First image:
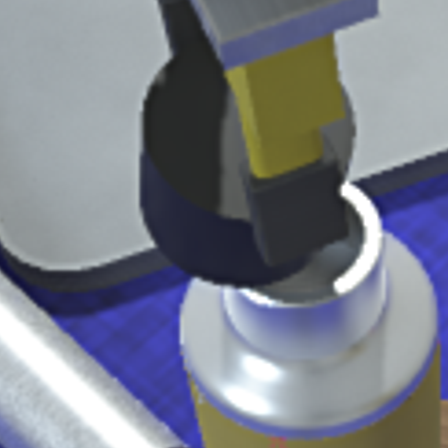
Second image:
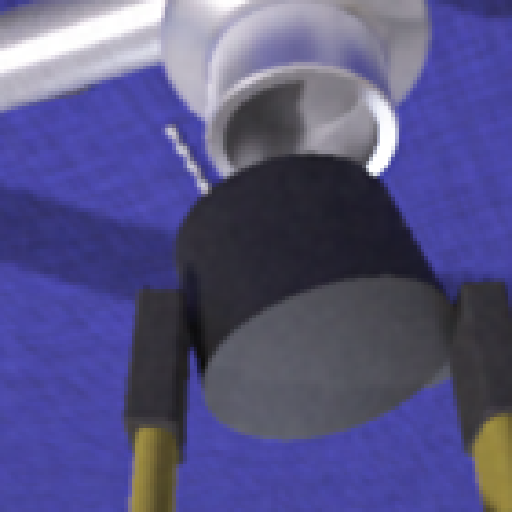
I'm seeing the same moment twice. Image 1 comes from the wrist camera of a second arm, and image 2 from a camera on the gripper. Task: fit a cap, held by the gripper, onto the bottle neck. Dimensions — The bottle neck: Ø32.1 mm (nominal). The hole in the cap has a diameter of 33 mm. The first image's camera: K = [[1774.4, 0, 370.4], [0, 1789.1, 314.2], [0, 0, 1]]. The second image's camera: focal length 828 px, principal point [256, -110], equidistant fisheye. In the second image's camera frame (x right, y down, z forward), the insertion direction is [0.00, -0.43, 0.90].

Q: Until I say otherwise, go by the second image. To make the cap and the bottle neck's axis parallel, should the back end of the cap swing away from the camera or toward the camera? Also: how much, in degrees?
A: away, 5°

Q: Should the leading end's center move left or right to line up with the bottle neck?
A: right

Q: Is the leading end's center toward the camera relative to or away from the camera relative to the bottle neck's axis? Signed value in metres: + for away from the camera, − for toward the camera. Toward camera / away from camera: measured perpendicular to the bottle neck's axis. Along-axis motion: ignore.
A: 0.009

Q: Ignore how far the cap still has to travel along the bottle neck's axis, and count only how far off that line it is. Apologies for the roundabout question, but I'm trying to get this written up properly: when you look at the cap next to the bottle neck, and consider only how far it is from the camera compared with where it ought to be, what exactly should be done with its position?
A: Move it closer to the camera

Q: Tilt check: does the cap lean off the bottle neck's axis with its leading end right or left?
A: left

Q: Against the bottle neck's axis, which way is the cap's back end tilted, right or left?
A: right
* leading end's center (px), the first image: [239, 198]
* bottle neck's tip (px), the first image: [298, 236]
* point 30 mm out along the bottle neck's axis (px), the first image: [286, 134]
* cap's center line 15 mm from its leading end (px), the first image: [244, 158]
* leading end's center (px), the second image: [286, 240]
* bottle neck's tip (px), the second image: [302, 142]
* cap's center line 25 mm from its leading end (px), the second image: [330, 356]
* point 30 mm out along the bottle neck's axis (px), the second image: [311, 285]
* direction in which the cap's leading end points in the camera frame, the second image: [-0.22, -0.33, 0.92]
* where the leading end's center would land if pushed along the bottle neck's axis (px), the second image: [283, 182]
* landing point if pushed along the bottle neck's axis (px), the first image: [246, 241]

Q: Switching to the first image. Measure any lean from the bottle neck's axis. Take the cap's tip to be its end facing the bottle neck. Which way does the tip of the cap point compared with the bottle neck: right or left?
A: Left
